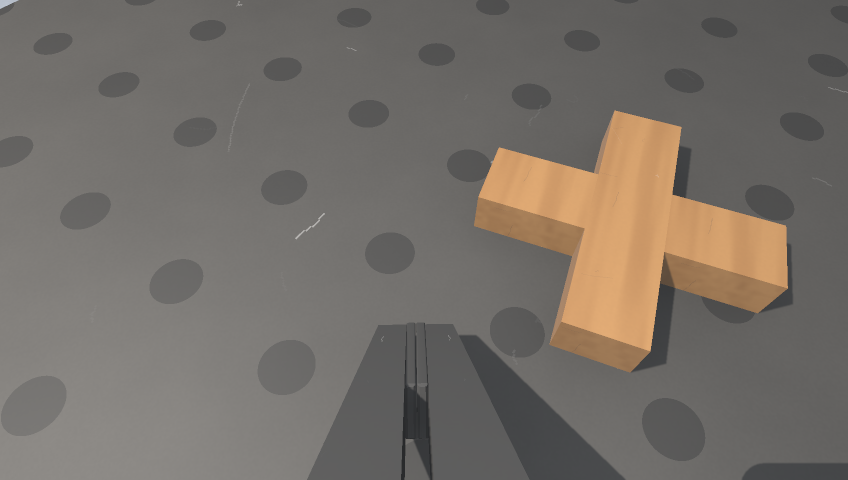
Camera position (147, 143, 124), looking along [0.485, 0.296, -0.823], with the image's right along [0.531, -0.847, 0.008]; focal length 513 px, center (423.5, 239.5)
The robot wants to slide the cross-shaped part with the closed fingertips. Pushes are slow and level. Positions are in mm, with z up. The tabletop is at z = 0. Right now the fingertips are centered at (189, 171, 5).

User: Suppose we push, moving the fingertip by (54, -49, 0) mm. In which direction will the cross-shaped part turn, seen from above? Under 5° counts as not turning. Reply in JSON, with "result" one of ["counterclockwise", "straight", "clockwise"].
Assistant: {"result": "counterclockwise"}
